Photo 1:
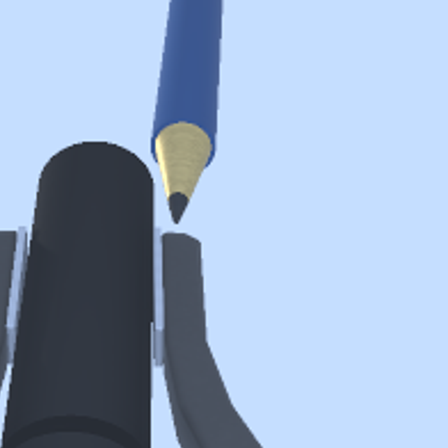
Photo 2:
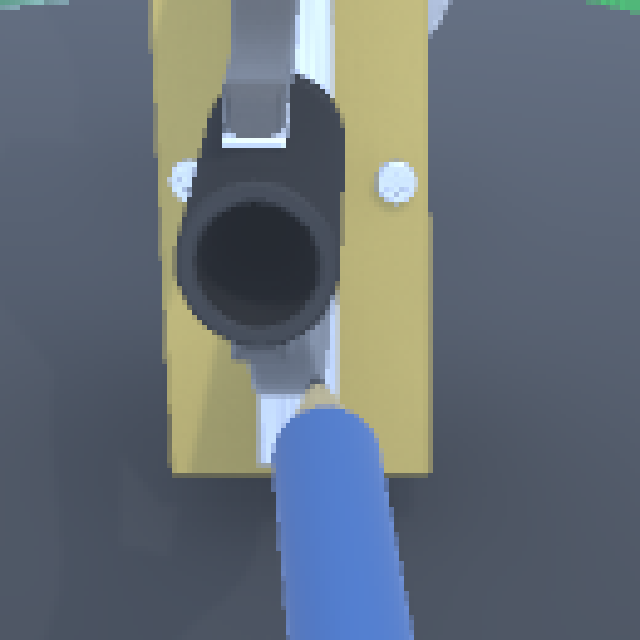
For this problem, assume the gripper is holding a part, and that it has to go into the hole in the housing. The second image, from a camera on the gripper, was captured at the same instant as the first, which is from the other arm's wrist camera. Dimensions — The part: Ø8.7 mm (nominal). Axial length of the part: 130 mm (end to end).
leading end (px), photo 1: (176, 220)
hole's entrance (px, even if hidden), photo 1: (96, 188)
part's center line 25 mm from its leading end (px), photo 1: (185, 121)
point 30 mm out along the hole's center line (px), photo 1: (106, 62)
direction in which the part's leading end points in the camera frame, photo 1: [-0.08, 0.53, -0.85]
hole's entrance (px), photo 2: (257, 266)
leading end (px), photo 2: (316, 381)
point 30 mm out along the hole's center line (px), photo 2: (241, 369)
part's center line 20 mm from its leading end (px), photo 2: (327, 468)
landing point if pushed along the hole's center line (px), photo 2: (316, 380)
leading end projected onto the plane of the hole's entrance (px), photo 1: (176, 221)
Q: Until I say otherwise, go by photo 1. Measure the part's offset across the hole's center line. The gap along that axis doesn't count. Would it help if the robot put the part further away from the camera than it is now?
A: No
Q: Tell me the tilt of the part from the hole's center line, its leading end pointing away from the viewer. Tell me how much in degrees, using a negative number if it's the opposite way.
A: -4
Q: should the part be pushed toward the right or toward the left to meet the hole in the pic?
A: toward the left
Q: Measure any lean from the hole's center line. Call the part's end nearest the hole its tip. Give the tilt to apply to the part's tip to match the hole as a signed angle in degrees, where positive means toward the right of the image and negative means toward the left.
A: +3°
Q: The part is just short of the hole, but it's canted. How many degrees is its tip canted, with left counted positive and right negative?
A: +3°
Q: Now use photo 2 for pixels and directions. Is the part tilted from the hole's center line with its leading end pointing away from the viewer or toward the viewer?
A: toward
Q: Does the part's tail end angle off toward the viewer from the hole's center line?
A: no
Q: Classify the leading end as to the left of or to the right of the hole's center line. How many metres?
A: 0.0059 m right
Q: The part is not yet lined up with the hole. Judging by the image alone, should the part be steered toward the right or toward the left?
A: Toward the left
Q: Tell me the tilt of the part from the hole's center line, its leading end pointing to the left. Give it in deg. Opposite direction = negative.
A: 4
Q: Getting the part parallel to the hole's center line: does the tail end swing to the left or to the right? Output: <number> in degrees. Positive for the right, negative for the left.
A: -4
